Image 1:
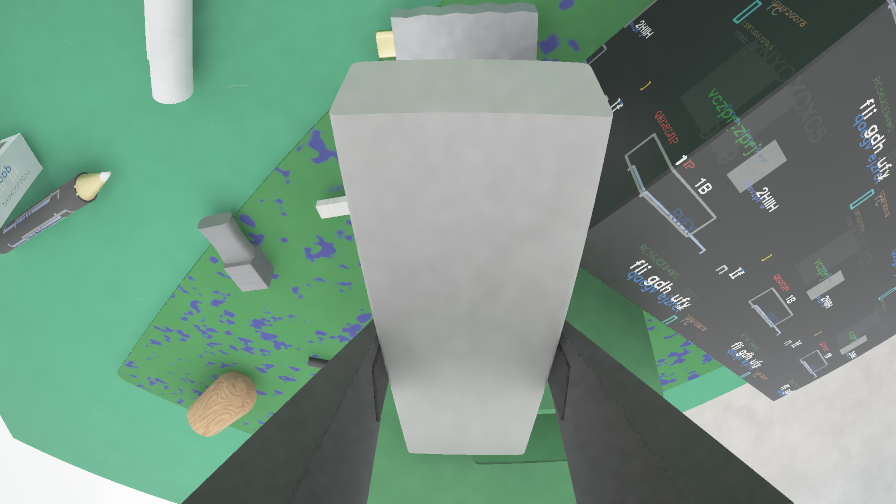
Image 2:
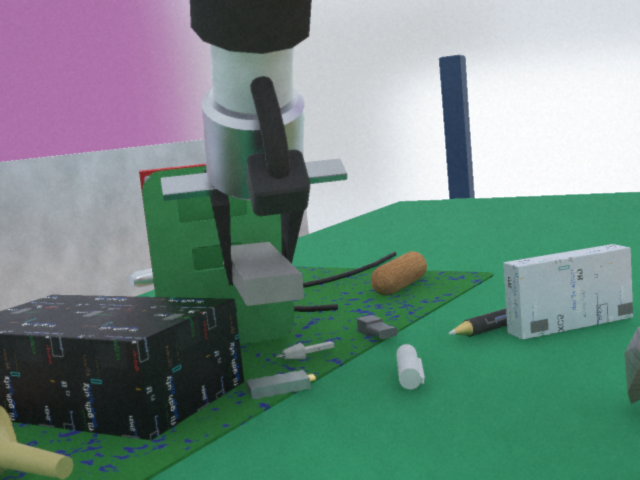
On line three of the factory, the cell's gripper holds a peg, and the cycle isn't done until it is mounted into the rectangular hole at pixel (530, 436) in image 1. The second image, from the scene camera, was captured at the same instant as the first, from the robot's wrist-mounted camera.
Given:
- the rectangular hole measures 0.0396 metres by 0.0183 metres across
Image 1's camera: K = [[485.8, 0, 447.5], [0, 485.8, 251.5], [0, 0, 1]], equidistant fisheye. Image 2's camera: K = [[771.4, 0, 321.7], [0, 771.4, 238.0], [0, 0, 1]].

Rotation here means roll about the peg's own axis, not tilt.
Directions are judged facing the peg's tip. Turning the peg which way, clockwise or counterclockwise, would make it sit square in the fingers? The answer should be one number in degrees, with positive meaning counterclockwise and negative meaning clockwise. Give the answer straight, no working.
-2

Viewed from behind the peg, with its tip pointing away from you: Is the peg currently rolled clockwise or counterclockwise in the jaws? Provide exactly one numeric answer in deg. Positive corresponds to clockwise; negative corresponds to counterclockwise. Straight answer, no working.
+2
